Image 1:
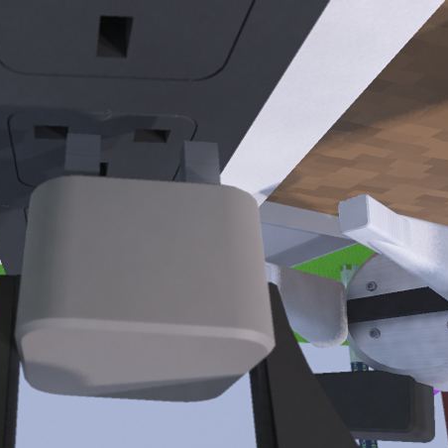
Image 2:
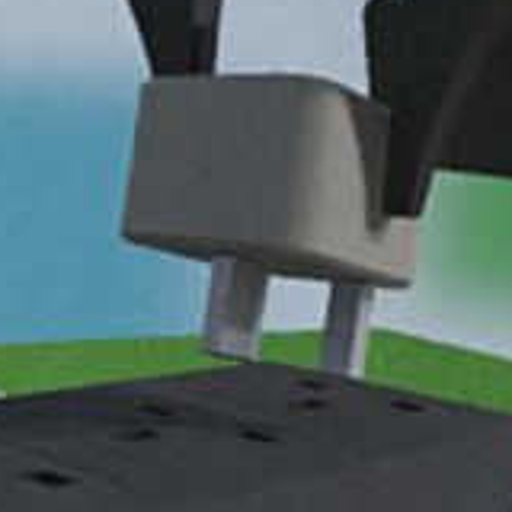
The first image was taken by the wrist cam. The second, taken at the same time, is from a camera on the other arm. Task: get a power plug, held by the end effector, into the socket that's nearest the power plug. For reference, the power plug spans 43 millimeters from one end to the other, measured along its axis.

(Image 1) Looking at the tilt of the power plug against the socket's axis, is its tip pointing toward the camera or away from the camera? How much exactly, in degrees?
away, 11 degrees
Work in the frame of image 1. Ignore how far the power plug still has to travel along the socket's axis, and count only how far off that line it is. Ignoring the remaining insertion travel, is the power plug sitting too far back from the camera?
No.
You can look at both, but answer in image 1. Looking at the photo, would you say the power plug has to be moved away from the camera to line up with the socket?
Yes
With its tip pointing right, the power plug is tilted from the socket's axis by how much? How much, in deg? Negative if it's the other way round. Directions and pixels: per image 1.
+1
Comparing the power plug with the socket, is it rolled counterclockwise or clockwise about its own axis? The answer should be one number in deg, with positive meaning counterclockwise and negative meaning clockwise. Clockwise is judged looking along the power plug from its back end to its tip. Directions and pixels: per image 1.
0
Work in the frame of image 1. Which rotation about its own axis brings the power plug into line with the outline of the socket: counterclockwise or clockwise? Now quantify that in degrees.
0 degrees
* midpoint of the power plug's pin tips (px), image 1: (134, 175)
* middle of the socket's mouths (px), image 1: (98, 156)
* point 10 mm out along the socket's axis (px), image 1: (98, 195)
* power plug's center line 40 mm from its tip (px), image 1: (133, 357)
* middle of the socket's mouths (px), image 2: (166, 430)
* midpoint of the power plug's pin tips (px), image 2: (252, 362)
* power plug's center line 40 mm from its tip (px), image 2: (286, 120)
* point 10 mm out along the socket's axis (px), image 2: (170, 368)
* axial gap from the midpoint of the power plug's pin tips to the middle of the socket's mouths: 11.0 mm
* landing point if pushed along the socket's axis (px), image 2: (246, 429)
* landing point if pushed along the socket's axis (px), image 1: (134, 128)
